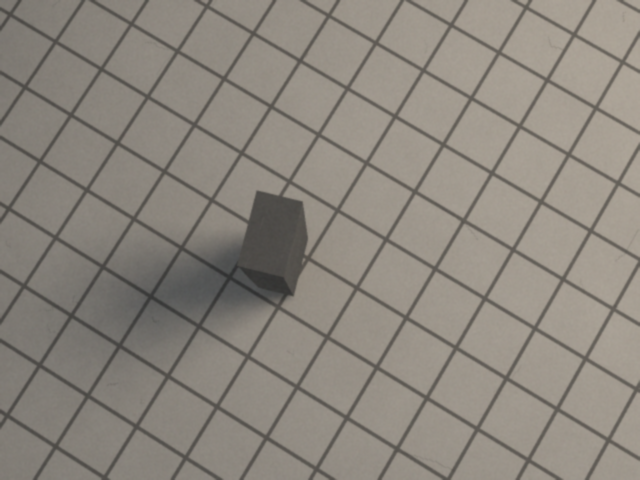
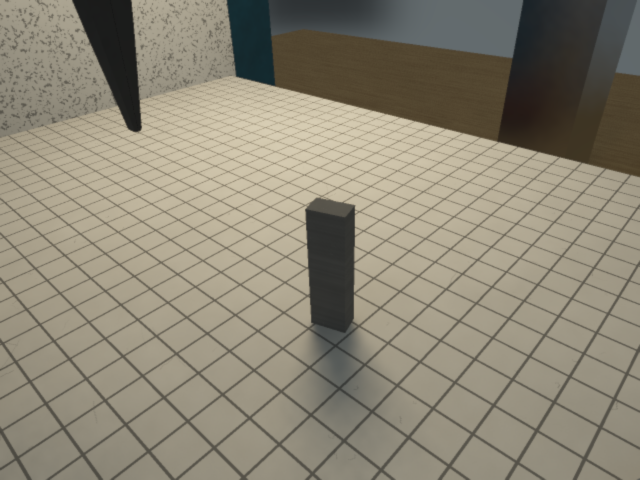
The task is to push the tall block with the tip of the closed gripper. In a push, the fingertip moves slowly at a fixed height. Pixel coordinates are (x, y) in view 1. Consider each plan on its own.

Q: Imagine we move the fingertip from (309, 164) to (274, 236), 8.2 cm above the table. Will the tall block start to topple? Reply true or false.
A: true

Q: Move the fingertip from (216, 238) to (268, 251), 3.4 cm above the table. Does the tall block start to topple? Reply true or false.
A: true
